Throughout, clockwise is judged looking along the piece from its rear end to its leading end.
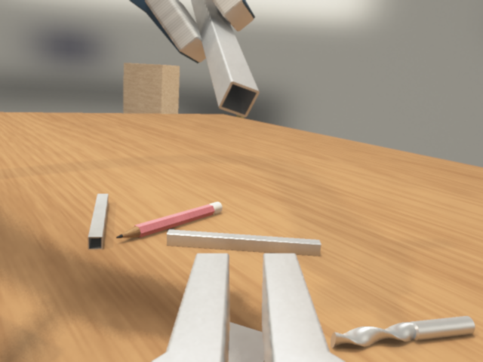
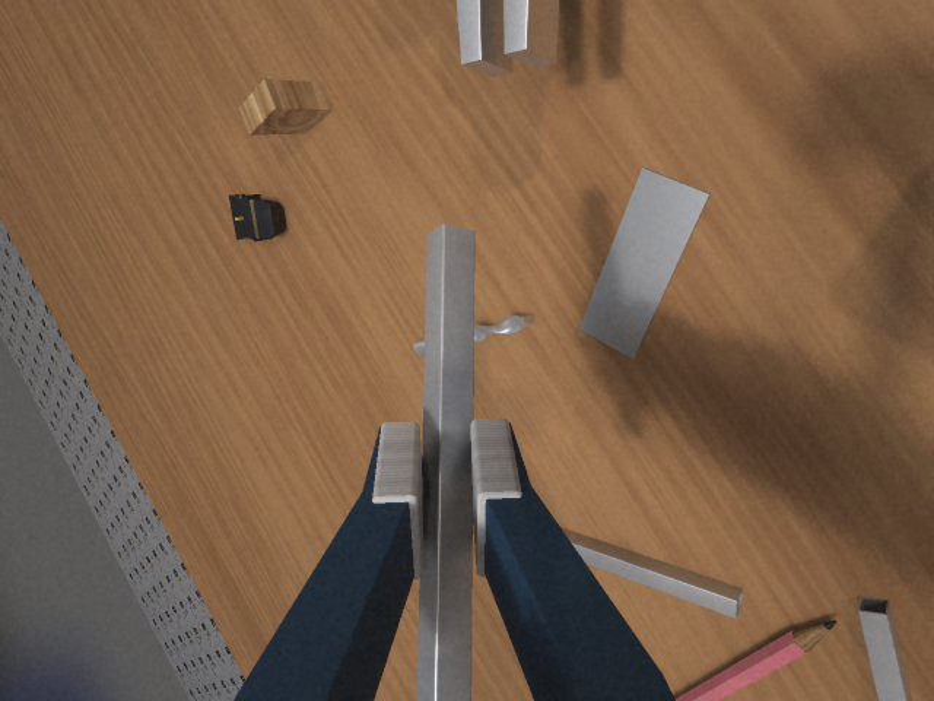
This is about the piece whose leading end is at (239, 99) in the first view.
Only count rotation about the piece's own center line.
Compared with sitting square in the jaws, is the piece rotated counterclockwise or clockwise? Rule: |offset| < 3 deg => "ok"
clockwise
